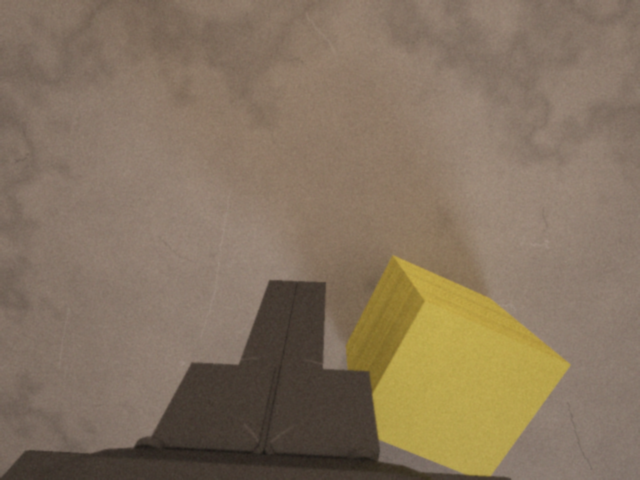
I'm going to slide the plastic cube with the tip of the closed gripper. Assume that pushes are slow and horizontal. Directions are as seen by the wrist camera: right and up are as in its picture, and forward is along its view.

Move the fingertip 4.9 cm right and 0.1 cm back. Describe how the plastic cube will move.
It slides, and turns clockwise by about 20° (seen from above).
